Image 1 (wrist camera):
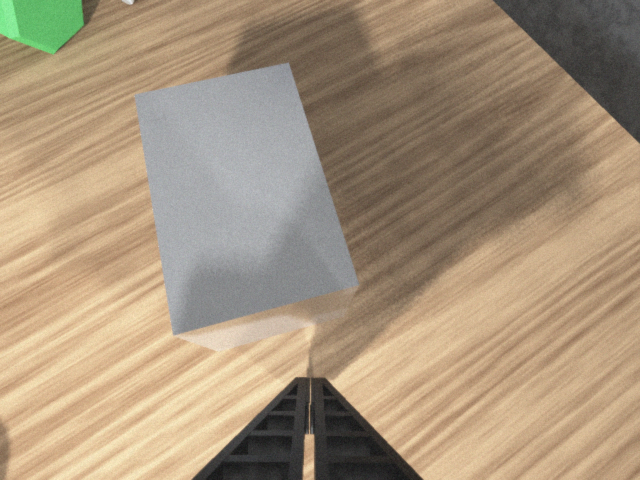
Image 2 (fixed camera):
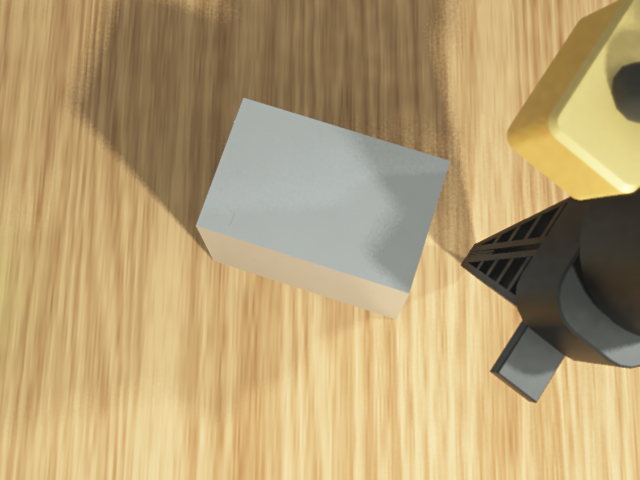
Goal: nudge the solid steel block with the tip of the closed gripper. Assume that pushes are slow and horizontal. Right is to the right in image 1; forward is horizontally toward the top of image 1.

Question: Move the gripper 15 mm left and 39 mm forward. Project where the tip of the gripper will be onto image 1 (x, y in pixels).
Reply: [275, 290]

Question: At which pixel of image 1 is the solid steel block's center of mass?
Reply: [250, 218]

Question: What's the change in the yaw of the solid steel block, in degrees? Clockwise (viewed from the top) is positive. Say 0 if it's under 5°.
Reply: 0
